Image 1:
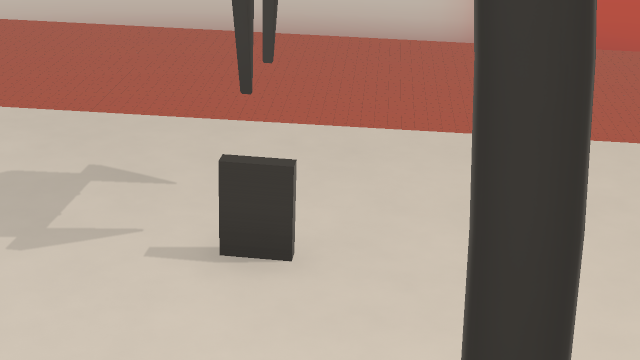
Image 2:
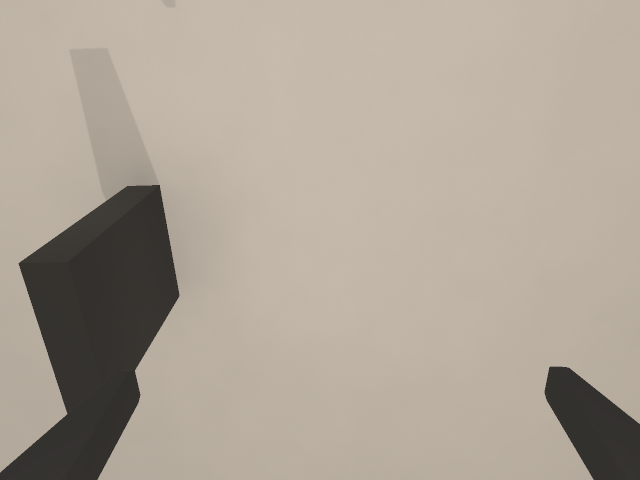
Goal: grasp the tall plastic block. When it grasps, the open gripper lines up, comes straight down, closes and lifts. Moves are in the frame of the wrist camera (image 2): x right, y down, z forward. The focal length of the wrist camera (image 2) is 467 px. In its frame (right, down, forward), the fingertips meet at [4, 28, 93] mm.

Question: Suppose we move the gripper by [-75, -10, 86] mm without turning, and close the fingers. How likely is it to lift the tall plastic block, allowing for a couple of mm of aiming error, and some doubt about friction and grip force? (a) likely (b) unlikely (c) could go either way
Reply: a

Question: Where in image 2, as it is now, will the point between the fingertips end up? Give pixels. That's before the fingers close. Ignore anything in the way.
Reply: [134, 286]
